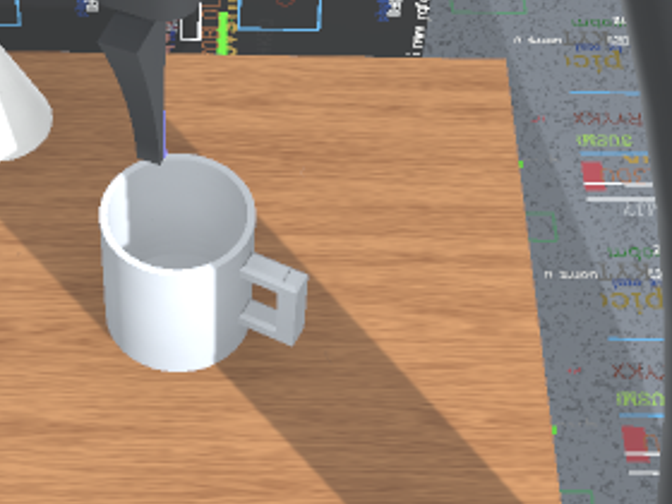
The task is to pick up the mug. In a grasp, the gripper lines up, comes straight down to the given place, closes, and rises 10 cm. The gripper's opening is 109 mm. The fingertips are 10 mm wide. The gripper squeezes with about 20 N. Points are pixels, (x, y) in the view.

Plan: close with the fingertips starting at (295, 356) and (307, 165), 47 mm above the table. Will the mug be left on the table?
No
